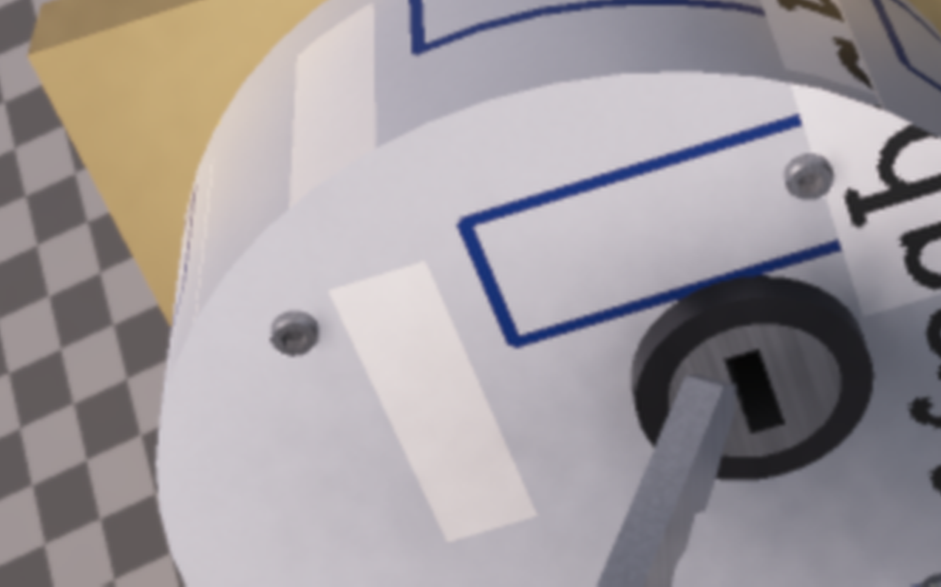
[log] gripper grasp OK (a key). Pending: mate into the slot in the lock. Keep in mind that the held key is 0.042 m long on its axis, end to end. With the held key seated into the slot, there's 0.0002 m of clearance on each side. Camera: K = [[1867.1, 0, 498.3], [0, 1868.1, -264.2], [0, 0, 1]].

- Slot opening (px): (754, 391)
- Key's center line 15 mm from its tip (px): (649, 560)
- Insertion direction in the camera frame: [-0.07, -0.42, 0.91]
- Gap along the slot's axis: 0.0154 m
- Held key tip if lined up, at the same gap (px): (793, 539)
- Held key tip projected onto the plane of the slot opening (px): (683, 251)
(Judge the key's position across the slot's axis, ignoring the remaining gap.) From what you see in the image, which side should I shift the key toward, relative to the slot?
The right
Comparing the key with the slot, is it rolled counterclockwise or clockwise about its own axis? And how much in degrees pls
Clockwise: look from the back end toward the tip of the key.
Clockwise, 15.4 degrees
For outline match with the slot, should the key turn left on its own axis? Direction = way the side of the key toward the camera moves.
Yes
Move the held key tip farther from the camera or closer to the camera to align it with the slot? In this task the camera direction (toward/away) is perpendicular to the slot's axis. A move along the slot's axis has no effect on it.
Farther
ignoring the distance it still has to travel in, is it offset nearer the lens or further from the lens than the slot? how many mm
nearer the lens, 16.5 mm
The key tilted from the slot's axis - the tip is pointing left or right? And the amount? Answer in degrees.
Right, 27.9 degrees
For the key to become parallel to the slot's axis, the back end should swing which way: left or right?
Right
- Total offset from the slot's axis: 0.0167 m
